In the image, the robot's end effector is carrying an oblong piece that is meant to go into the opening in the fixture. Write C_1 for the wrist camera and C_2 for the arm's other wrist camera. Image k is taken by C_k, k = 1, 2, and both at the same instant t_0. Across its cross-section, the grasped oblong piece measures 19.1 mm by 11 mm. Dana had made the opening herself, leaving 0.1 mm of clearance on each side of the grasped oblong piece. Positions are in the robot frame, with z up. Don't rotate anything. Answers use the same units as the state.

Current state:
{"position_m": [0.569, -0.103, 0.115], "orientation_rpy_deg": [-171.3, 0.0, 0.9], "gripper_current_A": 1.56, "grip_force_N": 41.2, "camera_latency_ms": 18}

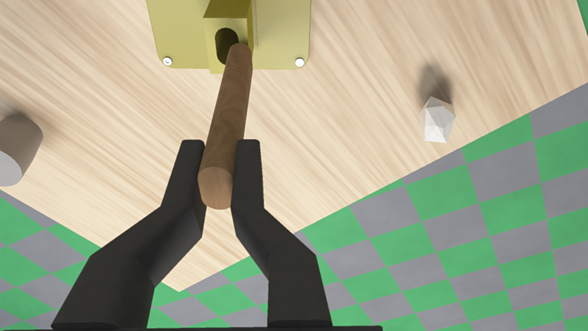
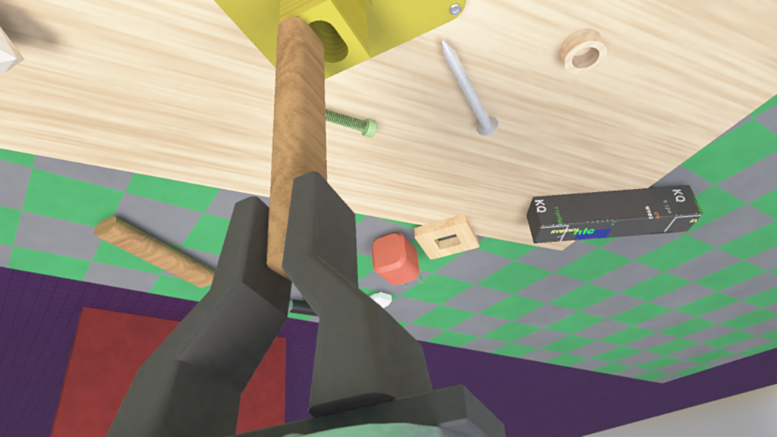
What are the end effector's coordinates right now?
[0.569, -0.103, 0.115]
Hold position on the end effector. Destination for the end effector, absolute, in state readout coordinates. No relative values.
[0.569, -0.103, 0.115]
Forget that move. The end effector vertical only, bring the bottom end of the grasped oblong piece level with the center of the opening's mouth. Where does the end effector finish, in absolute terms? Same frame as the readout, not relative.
[0.569, -0.103, 0.113]
